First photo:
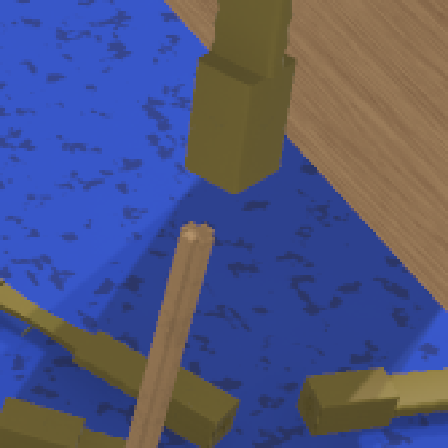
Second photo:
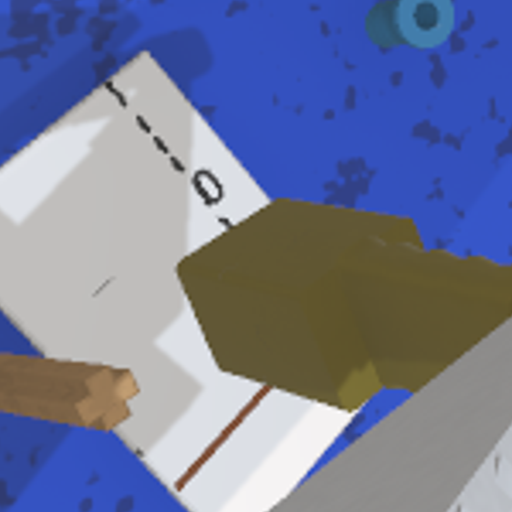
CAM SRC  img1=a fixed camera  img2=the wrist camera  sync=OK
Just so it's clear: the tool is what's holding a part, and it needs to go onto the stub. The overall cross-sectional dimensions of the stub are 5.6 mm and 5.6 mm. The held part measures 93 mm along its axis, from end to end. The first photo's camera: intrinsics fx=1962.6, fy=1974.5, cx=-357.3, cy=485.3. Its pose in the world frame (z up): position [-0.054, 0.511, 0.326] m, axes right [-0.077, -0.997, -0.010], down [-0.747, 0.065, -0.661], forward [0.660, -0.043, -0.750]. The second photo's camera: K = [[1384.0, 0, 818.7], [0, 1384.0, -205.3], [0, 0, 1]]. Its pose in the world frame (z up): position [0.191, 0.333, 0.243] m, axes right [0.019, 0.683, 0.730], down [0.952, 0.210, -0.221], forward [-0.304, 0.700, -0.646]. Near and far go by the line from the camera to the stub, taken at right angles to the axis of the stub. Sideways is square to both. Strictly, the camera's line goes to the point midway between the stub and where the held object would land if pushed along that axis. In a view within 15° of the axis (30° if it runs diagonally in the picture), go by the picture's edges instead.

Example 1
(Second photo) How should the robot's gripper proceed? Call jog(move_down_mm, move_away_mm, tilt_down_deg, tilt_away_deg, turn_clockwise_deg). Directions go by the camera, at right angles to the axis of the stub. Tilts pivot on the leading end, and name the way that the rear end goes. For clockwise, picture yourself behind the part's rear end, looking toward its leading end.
jog(11.1, -0.6, -6, -4, 2)

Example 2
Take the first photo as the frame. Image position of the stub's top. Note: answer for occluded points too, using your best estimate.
[198, 231]

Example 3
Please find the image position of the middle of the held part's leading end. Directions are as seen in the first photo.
[231, 169]

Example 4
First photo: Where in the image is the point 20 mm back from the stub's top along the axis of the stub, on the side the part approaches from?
[221, 142]

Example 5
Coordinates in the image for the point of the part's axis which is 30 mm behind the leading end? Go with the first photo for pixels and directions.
[254, 7]

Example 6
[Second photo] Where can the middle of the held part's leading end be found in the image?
[251, 281]

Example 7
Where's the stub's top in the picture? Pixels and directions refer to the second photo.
[110, 398]

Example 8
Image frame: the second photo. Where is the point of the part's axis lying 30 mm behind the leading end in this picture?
[447, 328]

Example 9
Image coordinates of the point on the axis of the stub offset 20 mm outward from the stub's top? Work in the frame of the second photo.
[198, 411]

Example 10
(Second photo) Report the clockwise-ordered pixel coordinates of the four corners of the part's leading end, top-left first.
[171, 264], [282, 193], [325, 298], [219, 374]

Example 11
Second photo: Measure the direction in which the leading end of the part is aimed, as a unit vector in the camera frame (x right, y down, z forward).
[-0.77, 0.10, 0.63]

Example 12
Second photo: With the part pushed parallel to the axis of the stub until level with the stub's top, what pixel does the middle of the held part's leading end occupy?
[145, 280]

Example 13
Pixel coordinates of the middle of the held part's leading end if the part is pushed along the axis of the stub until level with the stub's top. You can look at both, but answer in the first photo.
[203, 273]

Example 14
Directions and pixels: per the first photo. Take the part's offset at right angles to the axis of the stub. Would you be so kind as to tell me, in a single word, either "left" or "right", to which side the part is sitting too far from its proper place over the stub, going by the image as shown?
right

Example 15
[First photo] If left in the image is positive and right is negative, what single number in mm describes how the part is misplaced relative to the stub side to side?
-3 mm
